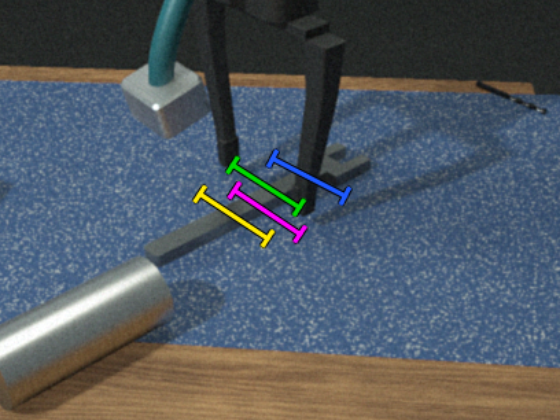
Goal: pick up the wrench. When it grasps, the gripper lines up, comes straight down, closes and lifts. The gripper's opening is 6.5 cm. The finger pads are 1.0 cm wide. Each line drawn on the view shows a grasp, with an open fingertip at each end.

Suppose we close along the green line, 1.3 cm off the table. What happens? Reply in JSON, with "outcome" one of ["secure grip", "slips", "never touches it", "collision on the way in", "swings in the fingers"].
{"outcome": "never touches it"}
